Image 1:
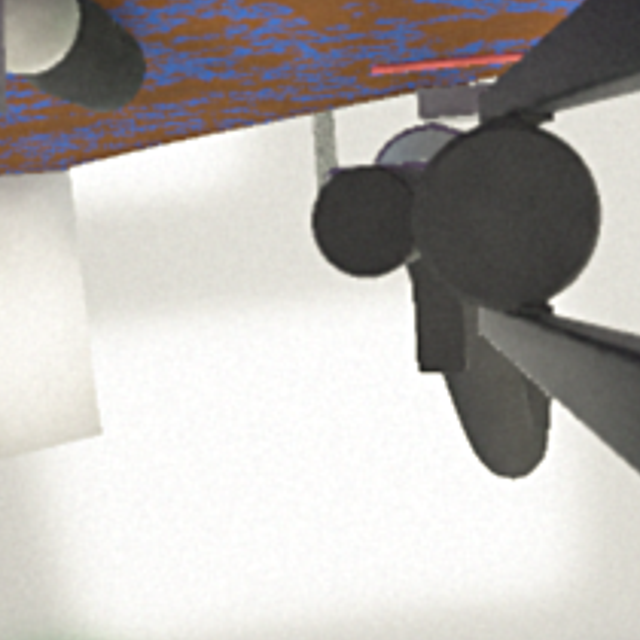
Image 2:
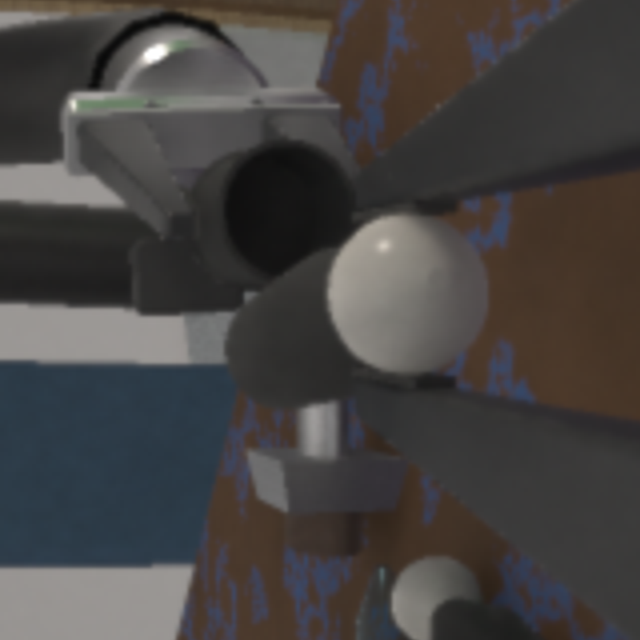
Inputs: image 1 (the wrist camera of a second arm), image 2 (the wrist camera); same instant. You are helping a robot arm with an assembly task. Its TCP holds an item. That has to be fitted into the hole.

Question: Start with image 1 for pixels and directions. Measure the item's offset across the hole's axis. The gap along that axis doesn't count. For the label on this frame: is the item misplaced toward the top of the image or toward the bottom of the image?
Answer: Bottom

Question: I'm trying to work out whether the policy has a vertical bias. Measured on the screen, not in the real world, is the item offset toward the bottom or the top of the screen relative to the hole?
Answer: Bottom

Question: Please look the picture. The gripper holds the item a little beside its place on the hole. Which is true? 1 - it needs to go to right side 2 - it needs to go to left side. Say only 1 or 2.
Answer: 1

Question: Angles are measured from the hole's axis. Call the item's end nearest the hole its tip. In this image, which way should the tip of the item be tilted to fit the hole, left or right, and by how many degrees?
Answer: Right, 9 degrees

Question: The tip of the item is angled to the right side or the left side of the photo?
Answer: It is angled to the left side.
